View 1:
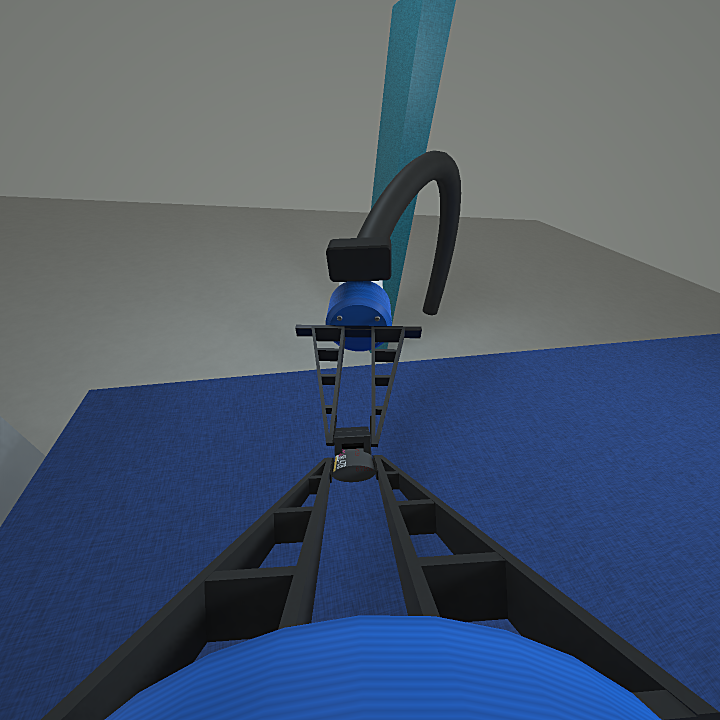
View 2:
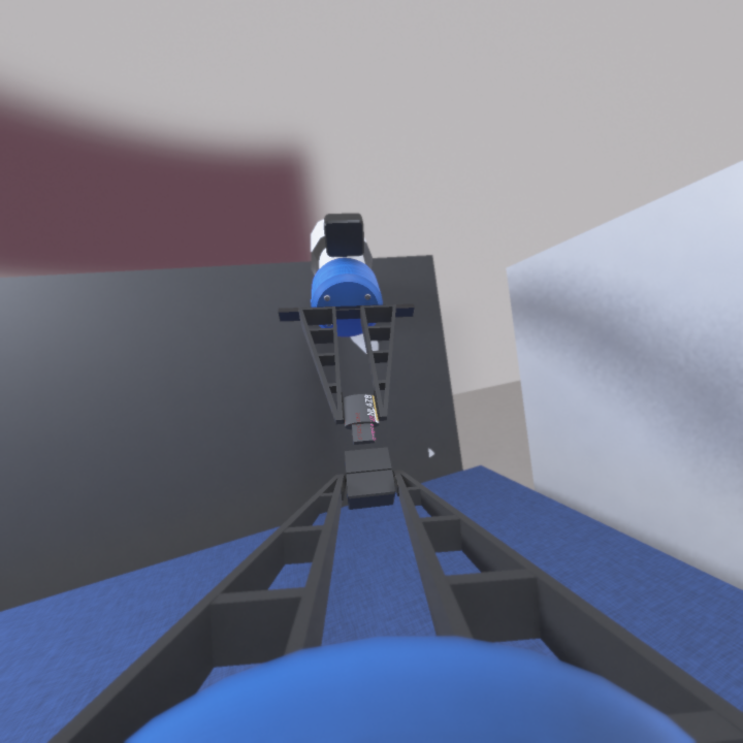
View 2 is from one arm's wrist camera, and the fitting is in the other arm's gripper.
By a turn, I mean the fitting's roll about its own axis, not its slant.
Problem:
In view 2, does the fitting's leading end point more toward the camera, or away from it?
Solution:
toward
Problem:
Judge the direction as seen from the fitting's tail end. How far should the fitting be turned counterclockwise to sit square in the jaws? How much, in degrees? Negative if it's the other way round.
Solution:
0.0
